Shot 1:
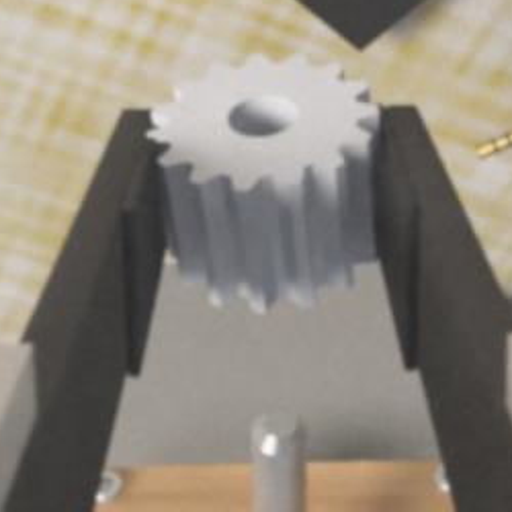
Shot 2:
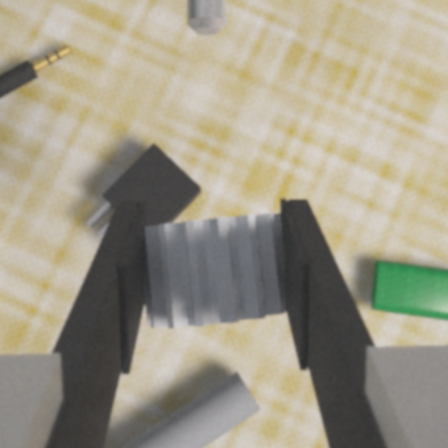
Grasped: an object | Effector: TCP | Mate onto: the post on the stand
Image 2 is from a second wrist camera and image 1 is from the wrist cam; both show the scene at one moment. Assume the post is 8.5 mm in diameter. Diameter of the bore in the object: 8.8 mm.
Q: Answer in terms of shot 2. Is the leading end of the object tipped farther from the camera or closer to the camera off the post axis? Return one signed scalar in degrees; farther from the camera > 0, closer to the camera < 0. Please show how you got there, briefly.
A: If it were straight, the object would be seen about 85° from end-on
It's seen about 88° from end-on
Its tail end leans 88 - 85 = 3° farther from the camera, so its leading end points closer to the camera
=> -3
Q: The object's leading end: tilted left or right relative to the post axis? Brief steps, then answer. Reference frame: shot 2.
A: Leading end at (209, 221)
10 mm back along its center line: (214, 271)
If it were straight, that would be at (210, 271)
The difference has a component of 4.6 px right
At about 5.03 px/mm, that's 4.6 / 5.03 = 0.9 mm
Its tail end leans asin(0.9 / 10) = 5° that way, so its leading end points left
=> left
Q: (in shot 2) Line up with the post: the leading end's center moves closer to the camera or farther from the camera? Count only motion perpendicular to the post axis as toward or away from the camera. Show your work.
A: Shot 2: leading end at (209, 221), post at (206, 31)
Shot 1: leading end at (277, 233), post at (279, 423)
Let g be the gap along the axis, d the offset away from shot 2's camera, and s the offset to the right in shot 2
s ≈ 0.2 mm
In shot 2 it looks 37.7 mm out along the axis: 0.94 g + 0.34 d = 37.7
In shot 1 it looks 23.6 mm out along the axis: 0.6 g + 0.8 d = 23.6
Solving: g = 40.4 mm, d = -0.8 mm
=> farther
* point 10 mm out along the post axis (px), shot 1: (279, 380)
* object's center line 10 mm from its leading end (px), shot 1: (269, 173)
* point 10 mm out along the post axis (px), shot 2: (207, 76)
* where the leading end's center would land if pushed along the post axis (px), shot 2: (207, 30)
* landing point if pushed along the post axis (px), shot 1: (278, 428)
